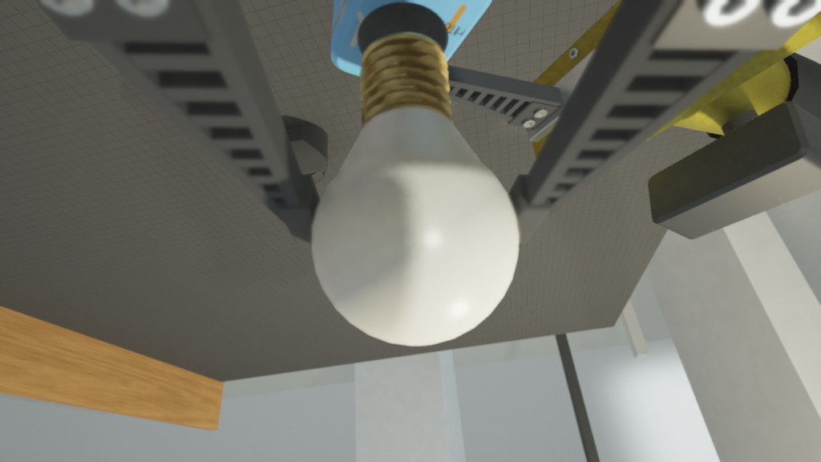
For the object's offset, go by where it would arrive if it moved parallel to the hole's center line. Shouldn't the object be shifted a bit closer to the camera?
Yes
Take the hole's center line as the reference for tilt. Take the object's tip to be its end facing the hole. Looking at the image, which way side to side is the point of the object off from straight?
Left
